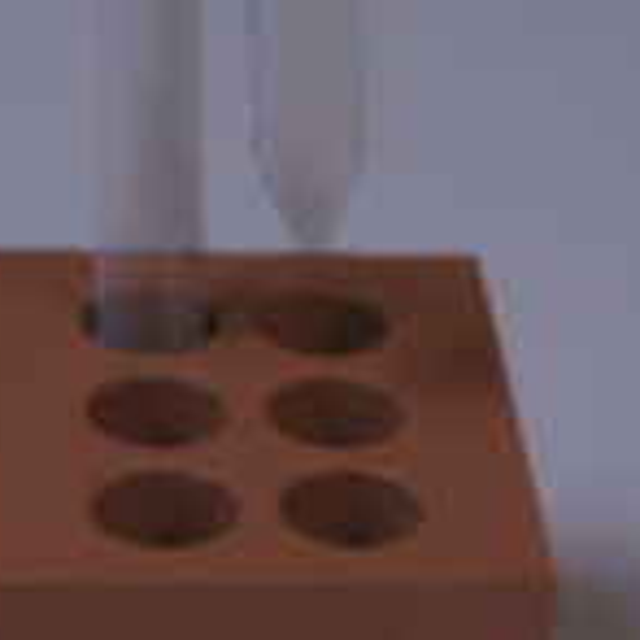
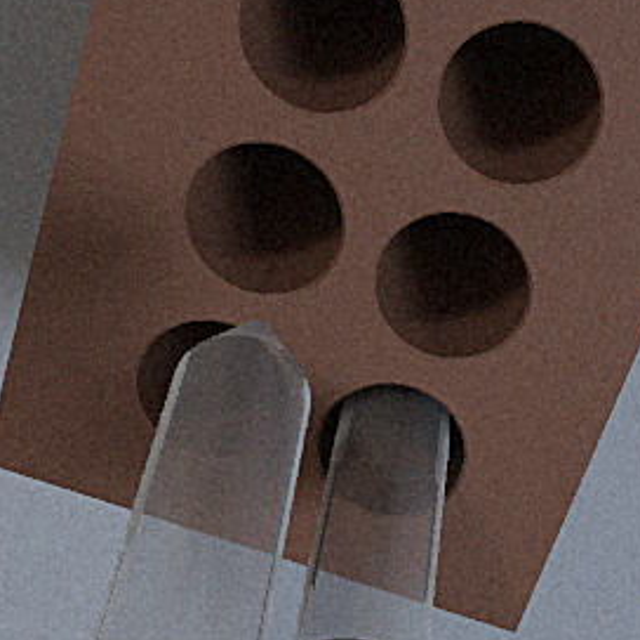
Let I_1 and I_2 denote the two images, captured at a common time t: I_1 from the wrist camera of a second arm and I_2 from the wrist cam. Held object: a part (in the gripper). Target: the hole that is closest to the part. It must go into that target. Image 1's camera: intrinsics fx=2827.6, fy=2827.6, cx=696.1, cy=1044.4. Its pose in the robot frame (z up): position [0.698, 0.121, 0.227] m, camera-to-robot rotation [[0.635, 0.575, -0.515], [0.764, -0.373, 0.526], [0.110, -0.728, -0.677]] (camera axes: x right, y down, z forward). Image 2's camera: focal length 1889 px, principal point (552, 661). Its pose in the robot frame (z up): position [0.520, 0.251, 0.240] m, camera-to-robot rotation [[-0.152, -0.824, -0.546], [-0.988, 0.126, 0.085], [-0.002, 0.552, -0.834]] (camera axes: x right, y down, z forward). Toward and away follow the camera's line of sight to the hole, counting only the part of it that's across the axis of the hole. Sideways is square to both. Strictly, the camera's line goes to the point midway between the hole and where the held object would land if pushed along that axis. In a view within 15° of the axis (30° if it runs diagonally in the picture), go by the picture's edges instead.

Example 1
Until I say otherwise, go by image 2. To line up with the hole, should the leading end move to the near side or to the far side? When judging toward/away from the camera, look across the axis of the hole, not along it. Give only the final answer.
near side

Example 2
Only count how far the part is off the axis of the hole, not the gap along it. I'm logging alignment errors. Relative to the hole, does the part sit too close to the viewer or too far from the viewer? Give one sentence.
It sits too far from the viewer.

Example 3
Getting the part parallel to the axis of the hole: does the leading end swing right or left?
right

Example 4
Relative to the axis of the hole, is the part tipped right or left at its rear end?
right

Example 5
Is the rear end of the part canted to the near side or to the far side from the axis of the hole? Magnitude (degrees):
far side, 4.7°

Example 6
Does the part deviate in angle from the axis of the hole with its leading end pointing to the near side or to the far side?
near side
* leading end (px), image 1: (311, 250)
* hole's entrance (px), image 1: (335, 409)
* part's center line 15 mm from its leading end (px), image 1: (308, 122)
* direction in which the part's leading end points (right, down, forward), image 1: [-0.06, 0.78, 0.62]
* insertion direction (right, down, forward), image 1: [-0.11, 0.73, 0.68]
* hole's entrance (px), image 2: (263, 221)
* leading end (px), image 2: (256, 335)
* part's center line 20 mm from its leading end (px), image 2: (229, 445)
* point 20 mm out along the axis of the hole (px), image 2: (236, 297)
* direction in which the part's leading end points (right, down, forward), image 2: [0.00, -0.62, 0.78]
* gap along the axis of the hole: 18.5 mm
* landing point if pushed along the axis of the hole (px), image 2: (279, 263)
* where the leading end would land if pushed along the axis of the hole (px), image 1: (308, 393)

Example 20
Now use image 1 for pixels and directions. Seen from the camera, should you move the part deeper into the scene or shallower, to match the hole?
Shallower

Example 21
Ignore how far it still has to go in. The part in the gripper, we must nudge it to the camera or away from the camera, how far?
To the camera, 3.5 mm.

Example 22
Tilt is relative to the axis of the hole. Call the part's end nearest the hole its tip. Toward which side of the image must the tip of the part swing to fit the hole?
Left
